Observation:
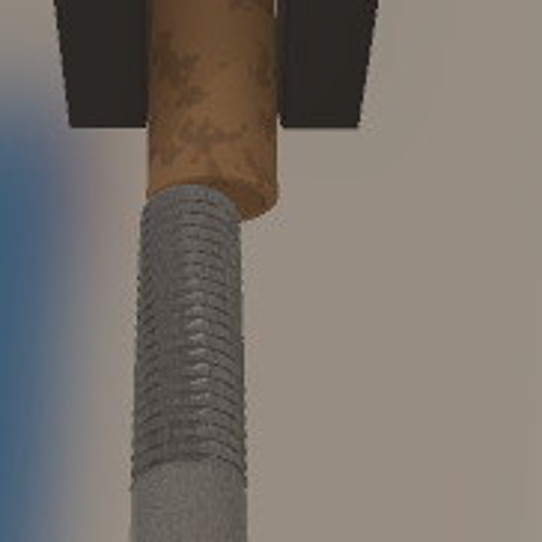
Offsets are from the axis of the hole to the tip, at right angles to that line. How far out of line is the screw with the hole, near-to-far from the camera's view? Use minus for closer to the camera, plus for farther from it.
-13.9 mm
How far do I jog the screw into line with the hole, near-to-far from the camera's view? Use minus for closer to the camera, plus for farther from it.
+13.9 mm
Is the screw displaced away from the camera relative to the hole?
No
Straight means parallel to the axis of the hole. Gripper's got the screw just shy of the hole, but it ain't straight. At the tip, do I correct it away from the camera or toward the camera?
Toward
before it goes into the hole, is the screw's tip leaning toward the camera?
no
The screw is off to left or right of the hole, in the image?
Left
